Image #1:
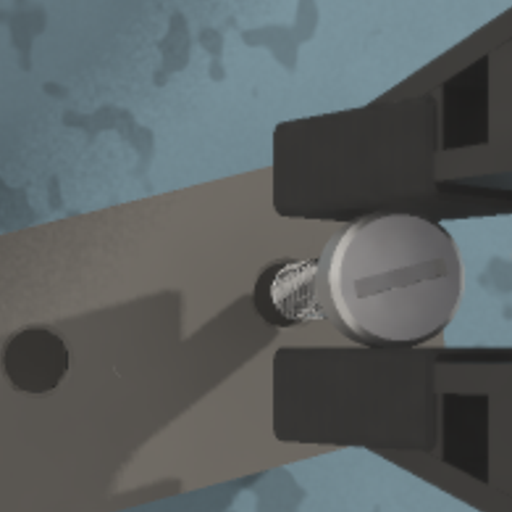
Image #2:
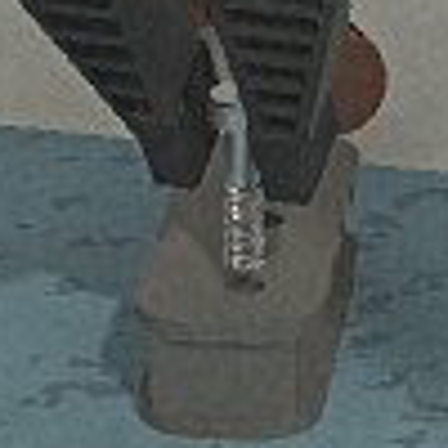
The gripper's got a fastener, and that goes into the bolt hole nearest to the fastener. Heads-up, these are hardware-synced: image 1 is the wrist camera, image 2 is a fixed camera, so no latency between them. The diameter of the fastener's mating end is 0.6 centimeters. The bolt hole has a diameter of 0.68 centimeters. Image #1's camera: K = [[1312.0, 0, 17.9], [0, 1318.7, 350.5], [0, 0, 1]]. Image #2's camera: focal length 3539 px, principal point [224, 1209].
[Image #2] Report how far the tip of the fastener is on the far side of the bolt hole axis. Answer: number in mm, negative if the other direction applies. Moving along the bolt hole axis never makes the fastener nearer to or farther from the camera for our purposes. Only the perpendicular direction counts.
-0.3

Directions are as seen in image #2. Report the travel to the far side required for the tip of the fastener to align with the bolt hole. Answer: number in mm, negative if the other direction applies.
0.3

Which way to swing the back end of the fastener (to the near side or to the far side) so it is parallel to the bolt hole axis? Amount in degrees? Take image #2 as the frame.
near side, 1°

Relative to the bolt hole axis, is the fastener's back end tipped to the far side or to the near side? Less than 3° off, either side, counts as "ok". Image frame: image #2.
ok
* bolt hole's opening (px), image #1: [285, 294]
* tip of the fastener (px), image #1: [298, 292]
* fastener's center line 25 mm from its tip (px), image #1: [386, 279]
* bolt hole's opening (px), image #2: [243, 284]
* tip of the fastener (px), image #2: [243, 264]
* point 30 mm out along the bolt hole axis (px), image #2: [241, 104]
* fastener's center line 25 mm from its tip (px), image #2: [242, 113]
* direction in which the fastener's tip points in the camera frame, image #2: [0.01, 0.79, 0.61]
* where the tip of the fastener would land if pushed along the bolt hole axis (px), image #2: [244, 284]
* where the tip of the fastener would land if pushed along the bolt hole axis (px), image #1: [288, 293]
